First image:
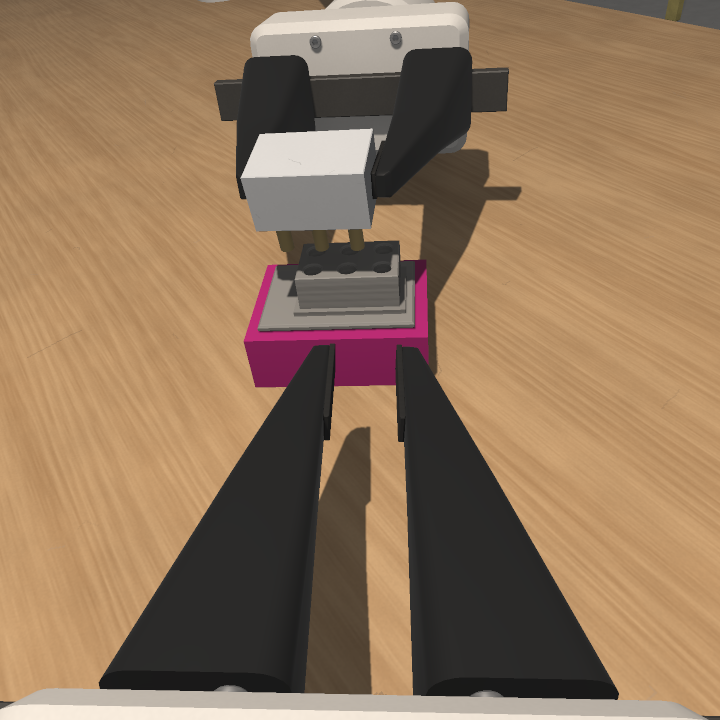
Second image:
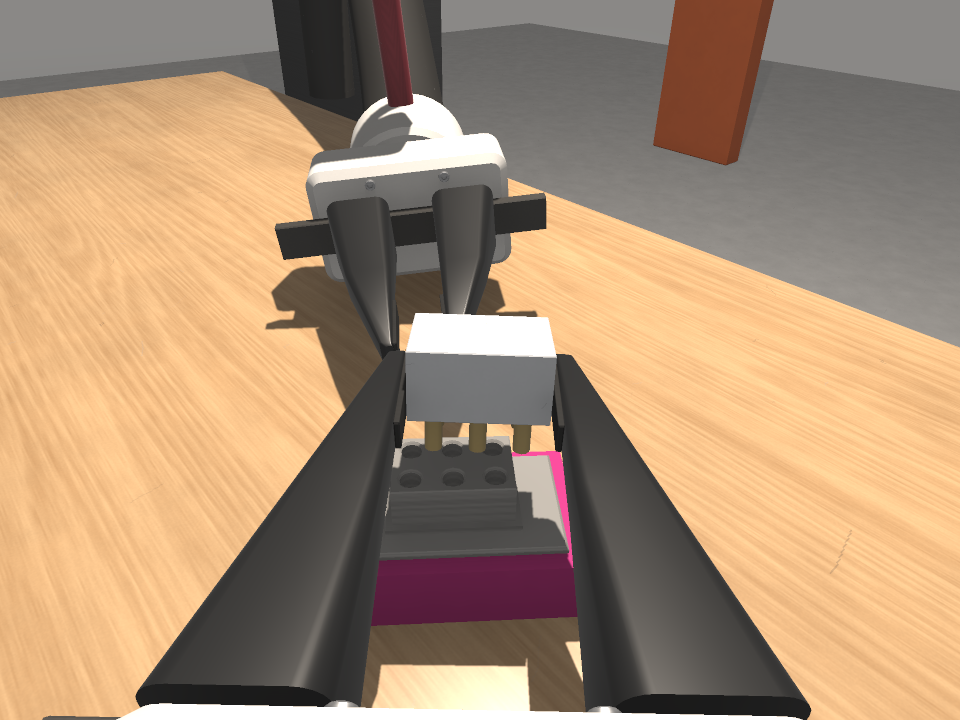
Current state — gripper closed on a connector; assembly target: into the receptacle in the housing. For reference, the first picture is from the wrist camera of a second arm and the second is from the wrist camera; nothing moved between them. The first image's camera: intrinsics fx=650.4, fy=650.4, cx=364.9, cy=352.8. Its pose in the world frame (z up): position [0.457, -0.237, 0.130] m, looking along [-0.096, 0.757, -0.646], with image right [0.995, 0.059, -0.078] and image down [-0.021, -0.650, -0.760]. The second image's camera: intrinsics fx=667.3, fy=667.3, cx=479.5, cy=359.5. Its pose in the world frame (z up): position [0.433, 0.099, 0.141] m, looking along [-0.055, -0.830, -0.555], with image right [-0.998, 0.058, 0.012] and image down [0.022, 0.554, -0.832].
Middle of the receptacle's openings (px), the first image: [348, 258]
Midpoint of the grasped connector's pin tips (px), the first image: [325, 235]
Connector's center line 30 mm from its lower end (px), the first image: [309, 157]
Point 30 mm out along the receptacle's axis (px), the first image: [339, 178]
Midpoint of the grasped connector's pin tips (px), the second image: [477, 435]
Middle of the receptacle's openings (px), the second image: [452, 462]
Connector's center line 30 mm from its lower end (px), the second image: [481, 339]
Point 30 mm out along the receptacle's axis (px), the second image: [451, 377]
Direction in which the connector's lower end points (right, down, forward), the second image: [-0.04, 0.90, 0.44]
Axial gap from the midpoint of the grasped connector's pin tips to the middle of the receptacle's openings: 9.5 mm
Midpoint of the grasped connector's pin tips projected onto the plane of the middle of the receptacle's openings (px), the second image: [477, 461]
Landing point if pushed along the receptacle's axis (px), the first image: [328, 259]
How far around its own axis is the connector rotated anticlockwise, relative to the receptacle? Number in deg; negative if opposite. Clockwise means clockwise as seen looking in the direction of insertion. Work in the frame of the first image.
-4
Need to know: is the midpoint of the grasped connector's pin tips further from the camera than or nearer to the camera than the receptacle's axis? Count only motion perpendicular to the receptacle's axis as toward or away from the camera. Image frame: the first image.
Further
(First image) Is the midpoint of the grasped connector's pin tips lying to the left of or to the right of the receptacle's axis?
Left
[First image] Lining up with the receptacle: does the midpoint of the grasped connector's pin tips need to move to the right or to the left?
Right
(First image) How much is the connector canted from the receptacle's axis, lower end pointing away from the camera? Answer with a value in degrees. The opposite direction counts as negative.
7
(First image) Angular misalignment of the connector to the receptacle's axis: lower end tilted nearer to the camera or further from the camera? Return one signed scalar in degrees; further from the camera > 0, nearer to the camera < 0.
7
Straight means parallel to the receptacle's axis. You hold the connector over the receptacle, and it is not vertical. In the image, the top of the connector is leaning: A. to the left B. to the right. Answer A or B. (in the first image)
A
